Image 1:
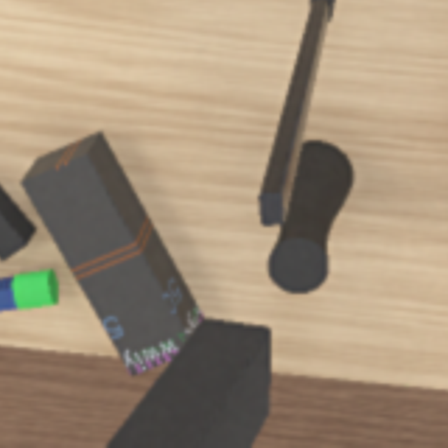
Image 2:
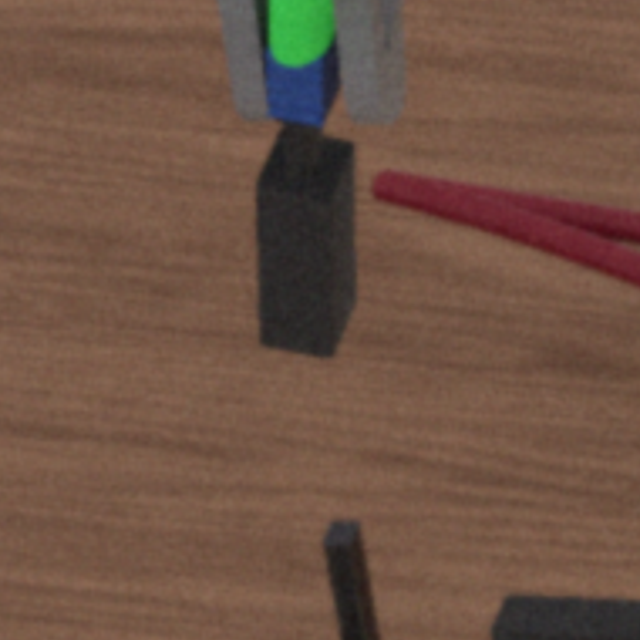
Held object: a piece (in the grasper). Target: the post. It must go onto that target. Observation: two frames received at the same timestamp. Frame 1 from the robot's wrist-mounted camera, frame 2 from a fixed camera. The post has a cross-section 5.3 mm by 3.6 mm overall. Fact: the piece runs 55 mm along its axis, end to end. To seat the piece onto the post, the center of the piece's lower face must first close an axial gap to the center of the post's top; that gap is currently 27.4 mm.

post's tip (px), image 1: (271, 209)
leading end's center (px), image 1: (236, 364)
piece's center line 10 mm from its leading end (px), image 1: (200, 420)
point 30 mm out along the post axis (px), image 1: (231, 370)
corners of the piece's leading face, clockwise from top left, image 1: (202, 315), (272, 325), (271, 415), (200, 403)
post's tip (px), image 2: (341, 532)
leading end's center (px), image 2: (308, 324)
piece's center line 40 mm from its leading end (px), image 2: (304, 55)
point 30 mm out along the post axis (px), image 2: (300, 312)
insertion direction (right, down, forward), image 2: [0.08, 0.81, 0.59]
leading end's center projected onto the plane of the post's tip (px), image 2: (344, 525)
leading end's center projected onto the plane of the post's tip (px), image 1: (271, 219)

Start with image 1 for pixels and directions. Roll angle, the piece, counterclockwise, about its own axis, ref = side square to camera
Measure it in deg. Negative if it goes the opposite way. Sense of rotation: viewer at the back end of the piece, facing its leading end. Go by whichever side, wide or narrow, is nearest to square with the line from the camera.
31

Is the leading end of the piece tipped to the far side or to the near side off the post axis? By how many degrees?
far side, 7°

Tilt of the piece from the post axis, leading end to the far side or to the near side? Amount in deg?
far side, 7°

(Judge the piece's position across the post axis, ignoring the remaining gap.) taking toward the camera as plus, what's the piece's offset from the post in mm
-1.5 mm

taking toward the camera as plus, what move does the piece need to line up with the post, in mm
+1.5 mm

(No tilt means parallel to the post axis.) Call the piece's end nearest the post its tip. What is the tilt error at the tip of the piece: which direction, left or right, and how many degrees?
Right, 14°

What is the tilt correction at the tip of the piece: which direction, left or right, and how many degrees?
Left, 14°

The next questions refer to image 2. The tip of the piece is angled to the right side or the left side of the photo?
It is angled to the left side.
